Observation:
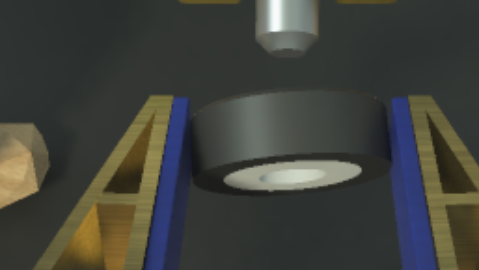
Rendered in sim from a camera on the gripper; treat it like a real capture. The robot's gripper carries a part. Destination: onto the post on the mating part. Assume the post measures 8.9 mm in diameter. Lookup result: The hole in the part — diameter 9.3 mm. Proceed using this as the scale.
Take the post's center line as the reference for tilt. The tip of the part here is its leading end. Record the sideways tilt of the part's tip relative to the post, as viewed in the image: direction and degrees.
Left, 4°

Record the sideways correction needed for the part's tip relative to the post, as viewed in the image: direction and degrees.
Right, 4°

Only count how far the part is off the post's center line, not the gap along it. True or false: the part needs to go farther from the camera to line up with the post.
False

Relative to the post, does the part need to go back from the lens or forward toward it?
Forward toward the lens, 3.1 mm.

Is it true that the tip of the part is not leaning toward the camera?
Yes

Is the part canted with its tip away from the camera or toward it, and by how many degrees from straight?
Tip away from the camera, 4°
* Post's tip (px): [287, 53]
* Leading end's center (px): [287, 114]
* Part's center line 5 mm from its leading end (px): [290, 148]
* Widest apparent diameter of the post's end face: 35 px
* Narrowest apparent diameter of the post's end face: 9 px
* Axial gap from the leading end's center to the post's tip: 8.0 mm
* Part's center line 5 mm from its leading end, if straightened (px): [287, 149]
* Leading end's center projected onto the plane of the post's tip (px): [287, 59]
